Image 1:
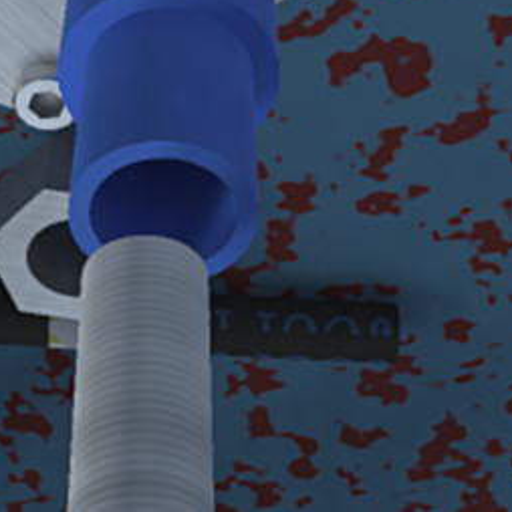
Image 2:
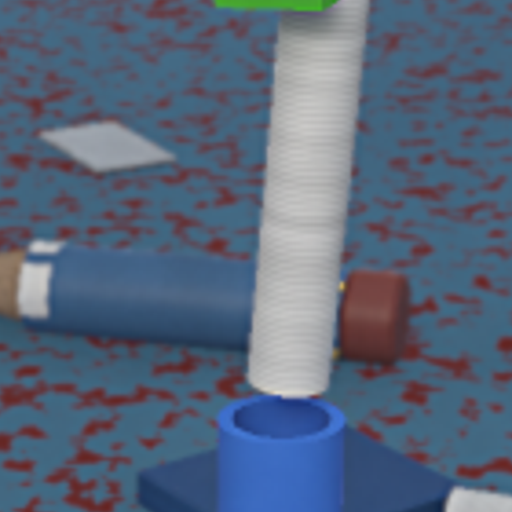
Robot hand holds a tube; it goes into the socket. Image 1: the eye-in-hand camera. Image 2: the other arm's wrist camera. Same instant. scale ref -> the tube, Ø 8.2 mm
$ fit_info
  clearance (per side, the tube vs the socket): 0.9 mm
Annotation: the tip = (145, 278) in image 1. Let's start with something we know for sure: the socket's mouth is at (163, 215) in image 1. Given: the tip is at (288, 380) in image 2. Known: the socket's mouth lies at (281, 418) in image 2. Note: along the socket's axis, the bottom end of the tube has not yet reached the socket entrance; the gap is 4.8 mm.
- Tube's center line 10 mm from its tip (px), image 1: (142, 407)
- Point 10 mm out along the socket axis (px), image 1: (159, 325)
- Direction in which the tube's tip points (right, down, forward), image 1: [-0.02, -0.60, 0.80]
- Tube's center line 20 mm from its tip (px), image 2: (306, 189)
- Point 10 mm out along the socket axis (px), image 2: (282, 326)
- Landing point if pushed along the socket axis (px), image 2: (287, 424)
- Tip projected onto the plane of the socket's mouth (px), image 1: (147, 228)
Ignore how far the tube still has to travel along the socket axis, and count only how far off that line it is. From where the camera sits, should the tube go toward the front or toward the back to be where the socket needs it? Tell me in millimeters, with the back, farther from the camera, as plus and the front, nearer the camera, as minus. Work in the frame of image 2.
+1.5 mm
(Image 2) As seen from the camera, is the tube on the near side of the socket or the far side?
near
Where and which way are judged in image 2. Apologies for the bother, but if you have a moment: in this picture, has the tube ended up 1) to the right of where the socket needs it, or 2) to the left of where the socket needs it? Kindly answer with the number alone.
1
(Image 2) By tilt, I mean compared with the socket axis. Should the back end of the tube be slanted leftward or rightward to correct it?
It should be slanted leftward.
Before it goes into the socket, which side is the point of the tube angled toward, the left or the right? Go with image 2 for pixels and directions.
It's angled toward the left.
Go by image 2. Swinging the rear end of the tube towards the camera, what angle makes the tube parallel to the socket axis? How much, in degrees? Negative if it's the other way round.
-1
